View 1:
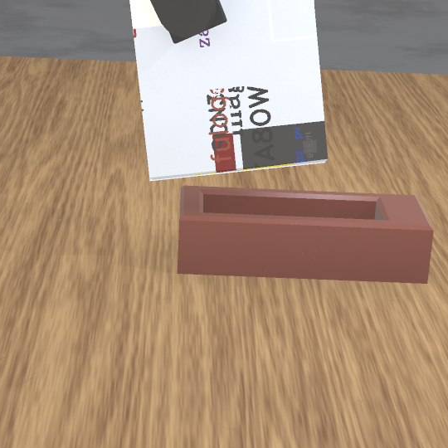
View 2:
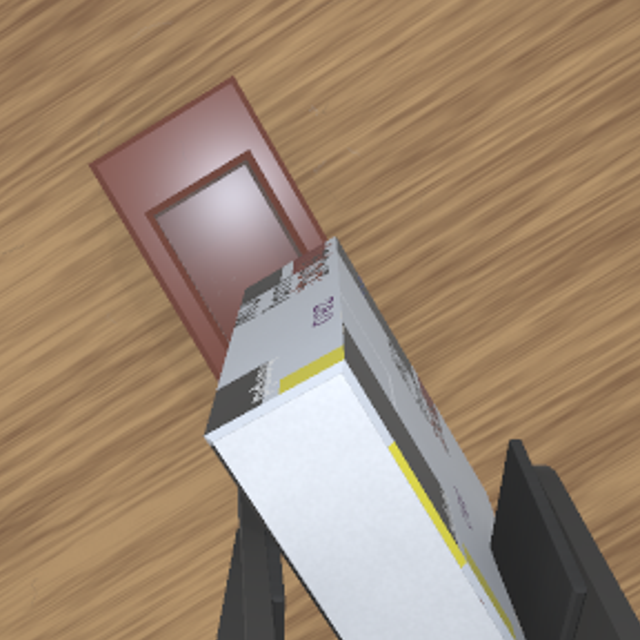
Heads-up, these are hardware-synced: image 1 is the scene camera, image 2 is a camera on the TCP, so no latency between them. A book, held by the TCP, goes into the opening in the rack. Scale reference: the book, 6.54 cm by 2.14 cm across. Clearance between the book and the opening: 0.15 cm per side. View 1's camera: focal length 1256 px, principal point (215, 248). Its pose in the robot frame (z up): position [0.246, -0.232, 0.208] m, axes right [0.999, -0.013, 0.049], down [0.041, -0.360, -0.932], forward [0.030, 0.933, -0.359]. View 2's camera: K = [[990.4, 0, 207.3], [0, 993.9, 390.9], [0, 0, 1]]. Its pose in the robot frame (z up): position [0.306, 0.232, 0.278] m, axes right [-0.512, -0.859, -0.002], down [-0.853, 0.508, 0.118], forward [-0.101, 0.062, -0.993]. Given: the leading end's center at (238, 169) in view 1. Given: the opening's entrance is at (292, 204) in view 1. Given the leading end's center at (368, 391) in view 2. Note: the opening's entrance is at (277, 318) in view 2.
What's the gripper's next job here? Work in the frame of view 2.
Tilt the book's rear end 6° right and 14° up in the image, pivoting on its leading end. Shift the book 19 mm left and 15 mm up in the image. Then guide it straight in.

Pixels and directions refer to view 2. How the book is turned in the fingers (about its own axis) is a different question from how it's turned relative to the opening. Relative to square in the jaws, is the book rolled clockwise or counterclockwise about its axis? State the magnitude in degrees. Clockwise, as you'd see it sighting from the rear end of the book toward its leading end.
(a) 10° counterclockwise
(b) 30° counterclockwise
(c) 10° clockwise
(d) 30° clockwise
b
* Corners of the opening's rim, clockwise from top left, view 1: (203, 190), (376, 197), (385, 218), (203, 211)
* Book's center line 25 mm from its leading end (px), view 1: (231, 102)
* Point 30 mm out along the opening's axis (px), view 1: (297, 128)
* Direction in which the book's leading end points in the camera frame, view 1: [0.10, 0.98, 0.16]
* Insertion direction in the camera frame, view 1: [-0.05, 0.93, 0.36]
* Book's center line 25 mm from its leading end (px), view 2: (374, 436)
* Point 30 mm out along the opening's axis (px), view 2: (287, 325)
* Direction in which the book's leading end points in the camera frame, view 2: [0.11, -0.35, 0.93]
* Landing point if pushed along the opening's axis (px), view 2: (357, 382)
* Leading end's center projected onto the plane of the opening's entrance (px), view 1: (235, 209)

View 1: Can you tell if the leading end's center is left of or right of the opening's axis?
Left

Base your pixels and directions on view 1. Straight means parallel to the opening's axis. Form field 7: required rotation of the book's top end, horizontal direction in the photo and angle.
Right, 9°

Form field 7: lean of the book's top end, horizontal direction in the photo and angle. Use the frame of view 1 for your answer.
Left, 9°

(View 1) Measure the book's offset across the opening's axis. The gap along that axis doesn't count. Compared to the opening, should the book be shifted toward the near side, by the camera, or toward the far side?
Toward the far side, 10 mm.

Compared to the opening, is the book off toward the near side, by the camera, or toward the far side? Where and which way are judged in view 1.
Toward the near side, 10 mm.
